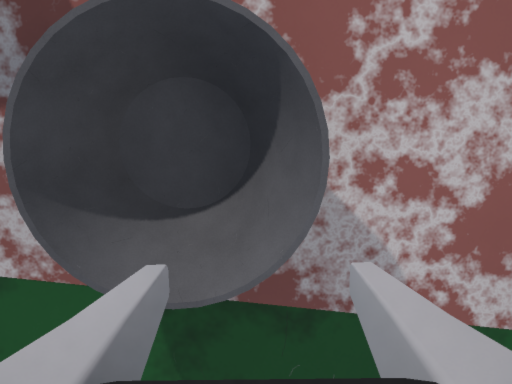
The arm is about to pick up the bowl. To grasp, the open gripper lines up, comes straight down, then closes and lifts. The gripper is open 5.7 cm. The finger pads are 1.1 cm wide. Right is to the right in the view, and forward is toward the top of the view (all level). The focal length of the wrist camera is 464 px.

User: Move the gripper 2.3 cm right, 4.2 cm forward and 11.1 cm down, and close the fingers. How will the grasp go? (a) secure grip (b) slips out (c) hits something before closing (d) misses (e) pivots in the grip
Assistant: e

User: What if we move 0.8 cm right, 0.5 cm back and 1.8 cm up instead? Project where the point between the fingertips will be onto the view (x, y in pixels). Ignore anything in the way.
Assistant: (289, 323)

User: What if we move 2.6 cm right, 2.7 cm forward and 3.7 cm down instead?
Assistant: (326, 174)
